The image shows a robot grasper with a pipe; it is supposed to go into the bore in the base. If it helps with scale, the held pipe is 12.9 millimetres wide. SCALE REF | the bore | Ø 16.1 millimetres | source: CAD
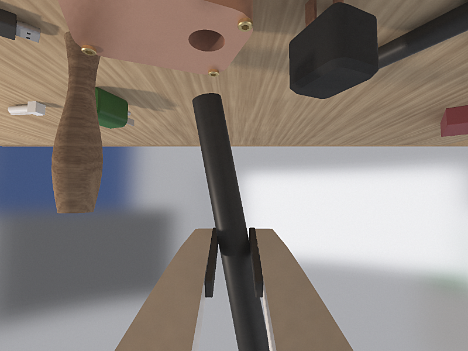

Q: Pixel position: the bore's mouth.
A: (206, 41)
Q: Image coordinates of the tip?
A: (206, 99)
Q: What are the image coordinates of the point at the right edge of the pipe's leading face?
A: (221, 97)
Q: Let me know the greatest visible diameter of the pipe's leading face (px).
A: 29 px
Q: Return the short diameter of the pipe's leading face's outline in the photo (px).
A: 11 px
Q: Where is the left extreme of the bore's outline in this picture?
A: (188, 40)
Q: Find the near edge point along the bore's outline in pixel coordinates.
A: (206, 29)
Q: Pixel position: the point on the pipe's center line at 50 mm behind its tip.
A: (228, 211)
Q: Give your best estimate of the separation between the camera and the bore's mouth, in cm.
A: 12.8 cm
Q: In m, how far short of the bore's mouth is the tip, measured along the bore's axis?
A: 0.026 m
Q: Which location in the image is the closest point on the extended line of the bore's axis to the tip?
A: (206, 97)
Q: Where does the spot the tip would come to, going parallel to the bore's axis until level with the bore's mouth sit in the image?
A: (207, 43)
